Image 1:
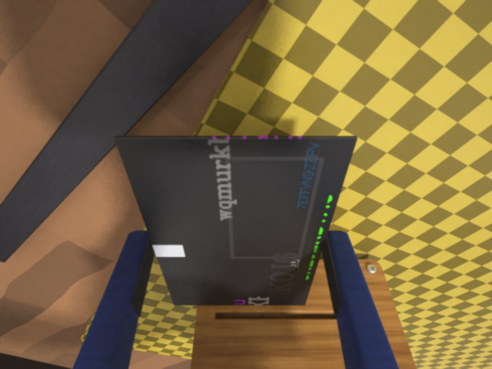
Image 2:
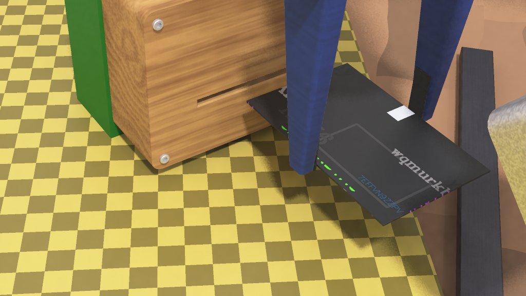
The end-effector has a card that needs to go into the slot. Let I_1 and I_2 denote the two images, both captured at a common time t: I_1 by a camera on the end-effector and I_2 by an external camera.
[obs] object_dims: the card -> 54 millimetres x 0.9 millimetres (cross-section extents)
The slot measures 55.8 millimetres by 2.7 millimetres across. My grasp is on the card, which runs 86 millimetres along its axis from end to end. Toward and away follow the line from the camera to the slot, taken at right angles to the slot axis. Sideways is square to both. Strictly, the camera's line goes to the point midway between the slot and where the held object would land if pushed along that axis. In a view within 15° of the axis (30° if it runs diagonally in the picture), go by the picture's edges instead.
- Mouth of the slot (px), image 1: (280, 314)
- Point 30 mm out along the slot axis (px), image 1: (286, 280)
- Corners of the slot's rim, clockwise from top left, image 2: (198, 100), (307, 61), (306, 66), (198, 106)
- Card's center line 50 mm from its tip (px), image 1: (237, 232)
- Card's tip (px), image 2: (298, 81)

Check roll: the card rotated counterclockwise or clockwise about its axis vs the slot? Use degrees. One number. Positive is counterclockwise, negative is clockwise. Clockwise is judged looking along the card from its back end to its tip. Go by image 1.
0
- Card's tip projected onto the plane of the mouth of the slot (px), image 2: (287, 72)
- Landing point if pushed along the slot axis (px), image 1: (239, 312)
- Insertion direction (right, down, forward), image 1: [0.00, 0.71, 0.71]
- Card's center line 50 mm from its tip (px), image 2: (374, 144)
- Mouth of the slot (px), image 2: (254, 82)
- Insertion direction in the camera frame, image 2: [-0.57, -0.54, 0.62]
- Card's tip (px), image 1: (239, 304)
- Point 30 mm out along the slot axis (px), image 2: (296, 119)
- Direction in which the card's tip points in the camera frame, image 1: [0.00, 0.71, 0.71]

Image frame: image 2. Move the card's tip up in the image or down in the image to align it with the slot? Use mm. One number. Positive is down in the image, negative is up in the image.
12.4
